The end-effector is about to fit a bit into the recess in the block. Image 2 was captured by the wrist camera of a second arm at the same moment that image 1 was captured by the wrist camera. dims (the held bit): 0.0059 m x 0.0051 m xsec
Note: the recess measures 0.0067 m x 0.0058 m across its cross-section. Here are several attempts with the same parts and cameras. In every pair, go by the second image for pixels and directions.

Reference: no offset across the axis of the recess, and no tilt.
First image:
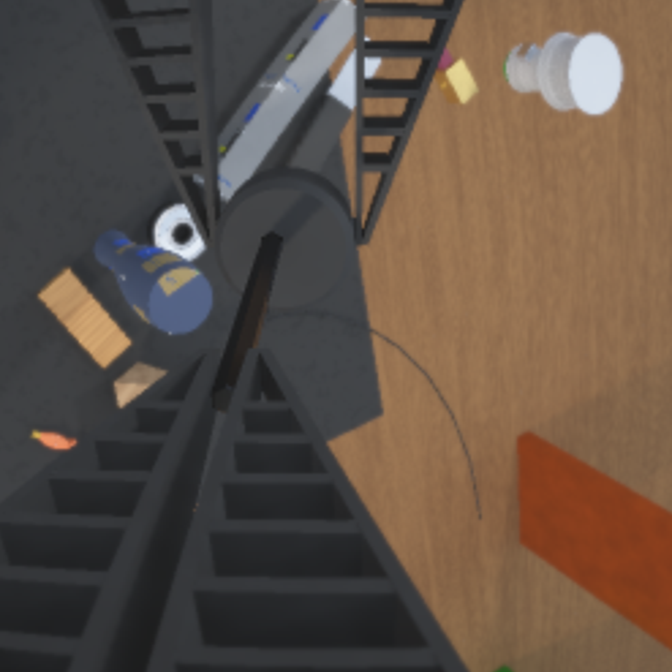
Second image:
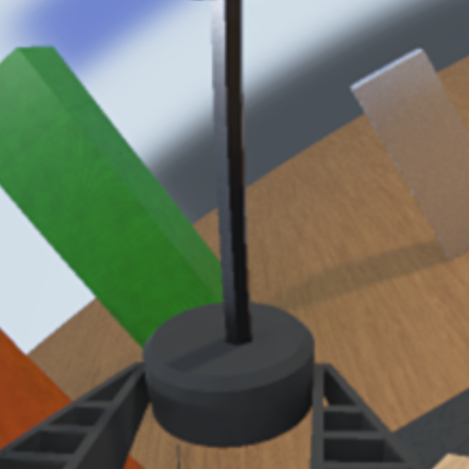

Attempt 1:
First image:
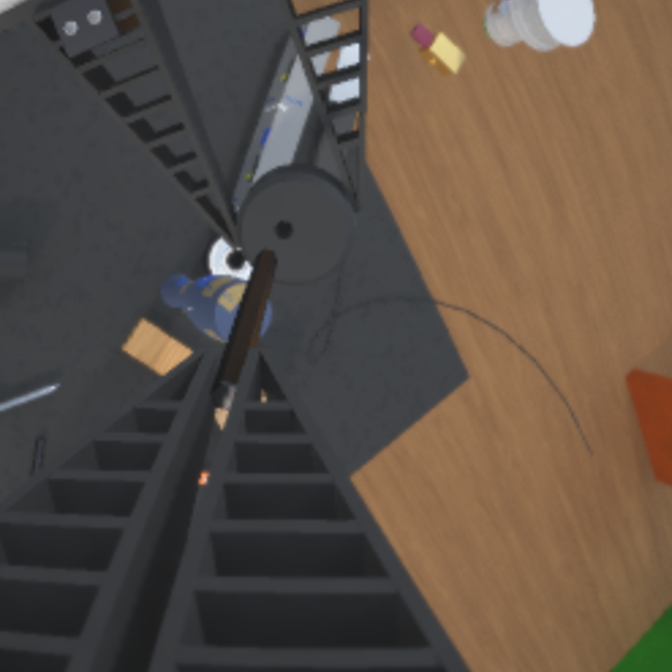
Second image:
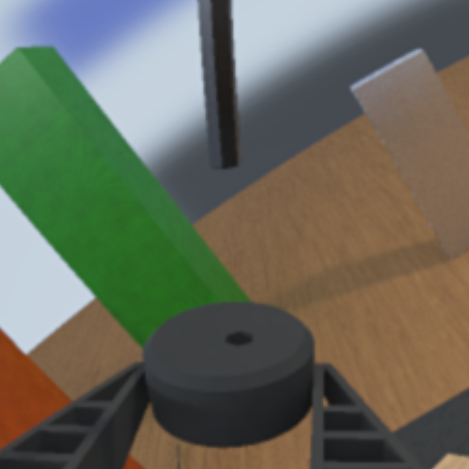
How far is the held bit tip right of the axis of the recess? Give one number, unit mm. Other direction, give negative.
-0.8

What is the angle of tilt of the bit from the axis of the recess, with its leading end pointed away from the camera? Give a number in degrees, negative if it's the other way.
2
